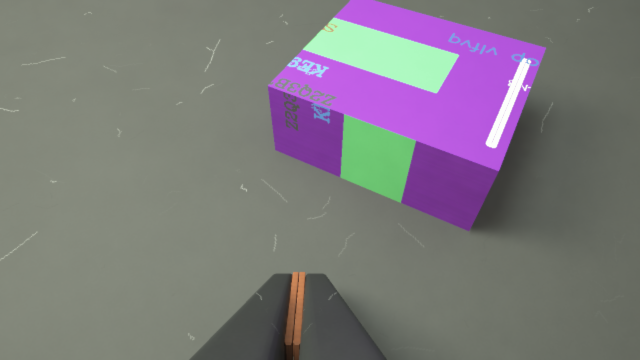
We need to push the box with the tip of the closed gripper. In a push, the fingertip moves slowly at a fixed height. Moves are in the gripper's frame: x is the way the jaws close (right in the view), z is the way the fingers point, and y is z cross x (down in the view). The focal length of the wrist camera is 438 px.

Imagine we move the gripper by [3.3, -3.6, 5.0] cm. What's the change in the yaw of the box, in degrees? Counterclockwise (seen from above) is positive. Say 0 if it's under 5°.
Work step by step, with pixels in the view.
The push goes from [299, 280] to [383, 145].
In the view, it goes mostly up.
The center of mass is at [406, 100]. Projected to the push's height, it's at [403, 115].
The push's line passes through the center of mass.
Pushing up, through the center of mass, slides it with almost no turn.
Answer: 0

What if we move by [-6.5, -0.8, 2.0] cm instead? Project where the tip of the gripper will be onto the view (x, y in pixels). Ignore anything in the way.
[124, 234]

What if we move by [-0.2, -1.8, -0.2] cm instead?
[291, 232]
